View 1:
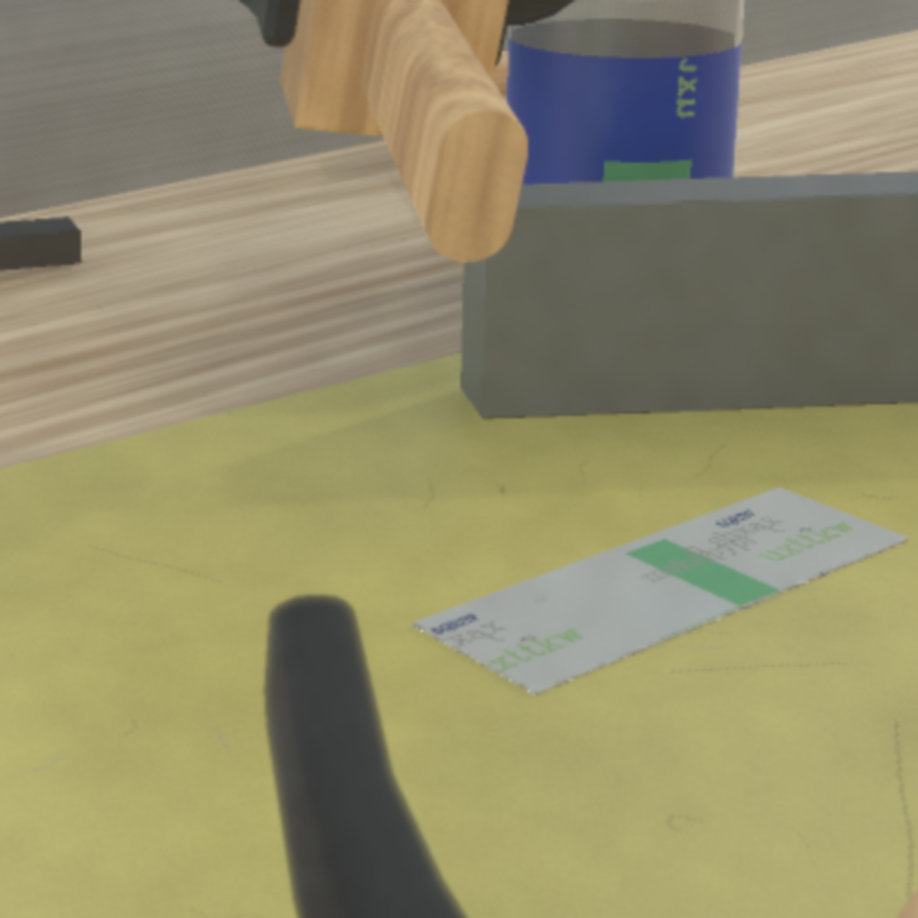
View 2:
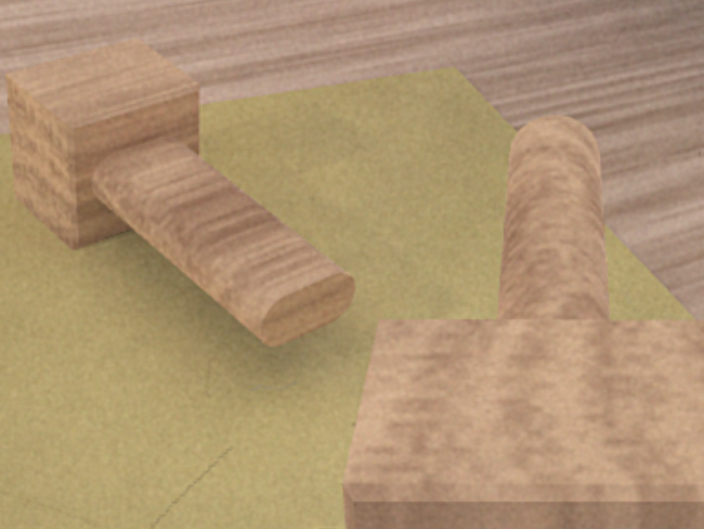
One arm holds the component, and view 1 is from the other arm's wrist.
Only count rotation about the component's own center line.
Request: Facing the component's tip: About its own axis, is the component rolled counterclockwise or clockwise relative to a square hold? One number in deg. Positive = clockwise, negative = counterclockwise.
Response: 0
